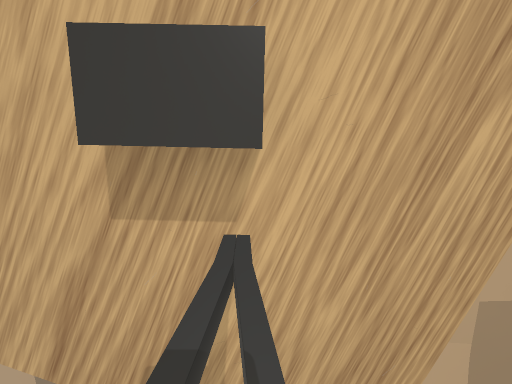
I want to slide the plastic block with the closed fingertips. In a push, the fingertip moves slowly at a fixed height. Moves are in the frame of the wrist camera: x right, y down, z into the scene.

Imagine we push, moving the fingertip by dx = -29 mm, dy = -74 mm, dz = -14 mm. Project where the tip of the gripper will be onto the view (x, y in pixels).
(175, 97)

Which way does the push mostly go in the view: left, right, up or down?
up

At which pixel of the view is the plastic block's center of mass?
(184, 97)

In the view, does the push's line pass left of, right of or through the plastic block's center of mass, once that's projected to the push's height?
Through it

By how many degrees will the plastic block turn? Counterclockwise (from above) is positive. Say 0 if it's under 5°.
0

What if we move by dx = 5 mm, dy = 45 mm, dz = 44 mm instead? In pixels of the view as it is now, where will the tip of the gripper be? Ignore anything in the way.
(248, 296)

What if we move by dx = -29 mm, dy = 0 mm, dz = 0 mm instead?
(182, 245)

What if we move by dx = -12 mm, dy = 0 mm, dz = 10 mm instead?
(216, 241)
